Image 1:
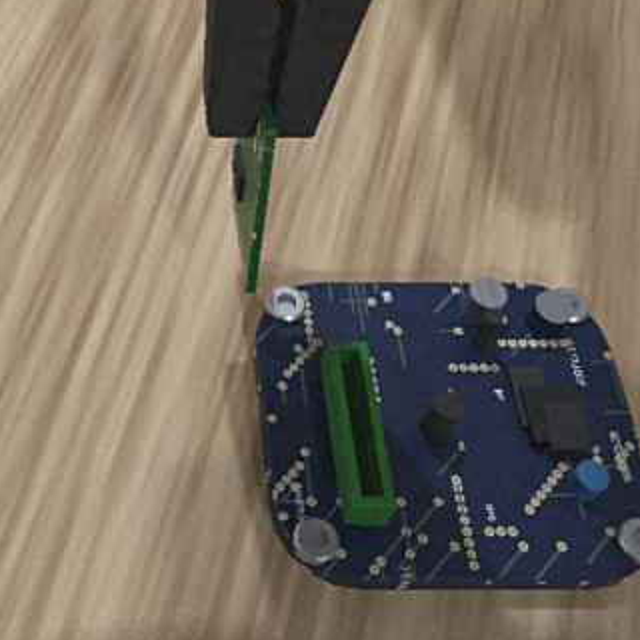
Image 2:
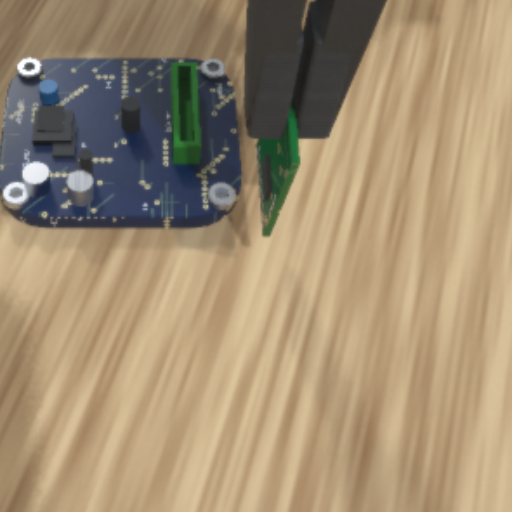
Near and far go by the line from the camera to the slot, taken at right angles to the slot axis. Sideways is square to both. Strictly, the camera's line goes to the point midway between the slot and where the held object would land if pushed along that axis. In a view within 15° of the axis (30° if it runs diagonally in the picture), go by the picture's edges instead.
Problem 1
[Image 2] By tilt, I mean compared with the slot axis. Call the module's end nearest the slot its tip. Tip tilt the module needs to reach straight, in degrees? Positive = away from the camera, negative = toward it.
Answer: -9°
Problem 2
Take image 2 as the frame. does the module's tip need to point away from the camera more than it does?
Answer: no
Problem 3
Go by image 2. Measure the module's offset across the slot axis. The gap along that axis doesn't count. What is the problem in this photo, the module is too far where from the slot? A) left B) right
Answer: B
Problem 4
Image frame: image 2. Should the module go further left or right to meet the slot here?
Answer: left
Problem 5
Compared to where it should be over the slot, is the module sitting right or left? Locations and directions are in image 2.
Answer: right
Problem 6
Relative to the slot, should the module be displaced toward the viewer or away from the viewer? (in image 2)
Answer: Away from the viewer
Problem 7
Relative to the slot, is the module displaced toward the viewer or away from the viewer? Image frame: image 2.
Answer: Toward the viewer
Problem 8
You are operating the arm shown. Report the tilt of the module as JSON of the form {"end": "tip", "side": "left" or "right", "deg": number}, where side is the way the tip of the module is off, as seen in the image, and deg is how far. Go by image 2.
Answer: {"end": "tip", "side": "left", "deg": 3}
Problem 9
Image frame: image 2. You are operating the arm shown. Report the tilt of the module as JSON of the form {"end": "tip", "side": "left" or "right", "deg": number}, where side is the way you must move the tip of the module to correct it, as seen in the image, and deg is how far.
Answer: {"end": "tip", "side": "right", "deg": 3}
